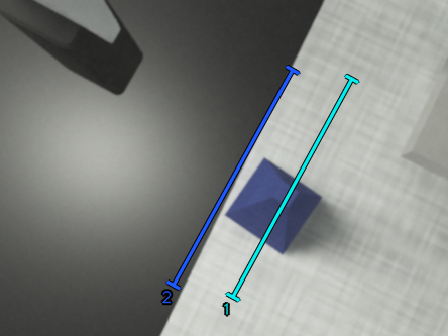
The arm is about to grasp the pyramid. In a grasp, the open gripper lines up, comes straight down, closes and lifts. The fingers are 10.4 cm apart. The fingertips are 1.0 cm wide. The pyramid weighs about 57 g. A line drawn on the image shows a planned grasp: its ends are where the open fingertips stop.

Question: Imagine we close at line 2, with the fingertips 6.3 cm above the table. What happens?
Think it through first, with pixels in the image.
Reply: Open fingertips: (173, 285) and (292, 69)
Way in: clear.
Between the pads: nothing. They close 0.8 cm to the side of it.
Answer: The fingers miss it, and close on air.
